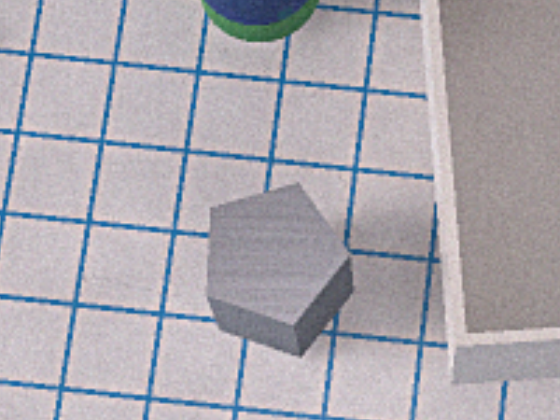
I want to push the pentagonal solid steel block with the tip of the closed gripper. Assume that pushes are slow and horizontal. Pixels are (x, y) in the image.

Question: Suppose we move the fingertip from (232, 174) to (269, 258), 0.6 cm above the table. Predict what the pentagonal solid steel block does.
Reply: It slides along with almost no turn.
